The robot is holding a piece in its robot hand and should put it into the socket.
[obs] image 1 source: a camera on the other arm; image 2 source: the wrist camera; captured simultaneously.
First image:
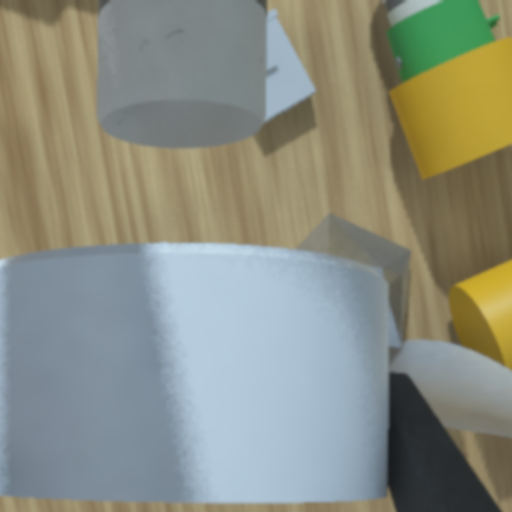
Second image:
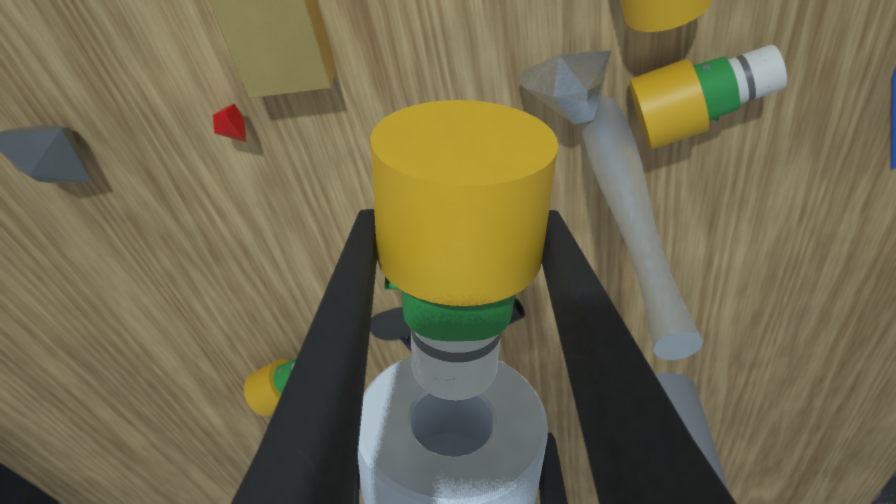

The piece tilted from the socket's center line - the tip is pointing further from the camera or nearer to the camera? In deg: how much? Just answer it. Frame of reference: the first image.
0°
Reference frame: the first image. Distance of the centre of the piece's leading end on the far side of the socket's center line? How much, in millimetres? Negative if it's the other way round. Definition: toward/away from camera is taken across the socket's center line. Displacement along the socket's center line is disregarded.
0.0
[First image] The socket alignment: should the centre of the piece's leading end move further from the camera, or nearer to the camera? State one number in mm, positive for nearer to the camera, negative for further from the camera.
0.0
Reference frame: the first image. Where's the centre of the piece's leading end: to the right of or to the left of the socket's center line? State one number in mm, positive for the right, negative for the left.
0.0
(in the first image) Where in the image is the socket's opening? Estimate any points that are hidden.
[179, 279]
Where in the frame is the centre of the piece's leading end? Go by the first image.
[181, 125]
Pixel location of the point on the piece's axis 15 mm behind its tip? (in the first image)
[182, 8]
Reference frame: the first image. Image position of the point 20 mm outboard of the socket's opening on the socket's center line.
[181, 121]
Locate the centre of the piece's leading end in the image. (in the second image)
[454, 368]
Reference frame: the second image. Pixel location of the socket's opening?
[452, 418]
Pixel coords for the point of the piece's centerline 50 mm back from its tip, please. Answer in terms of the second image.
[461, 196]
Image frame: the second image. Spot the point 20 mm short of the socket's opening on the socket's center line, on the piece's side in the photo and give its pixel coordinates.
[454, 366]
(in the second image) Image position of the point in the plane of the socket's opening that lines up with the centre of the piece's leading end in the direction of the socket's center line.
[452, 418]
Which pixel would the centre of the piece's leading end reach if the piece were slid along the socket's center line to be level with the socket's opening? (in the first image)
[179, 279]
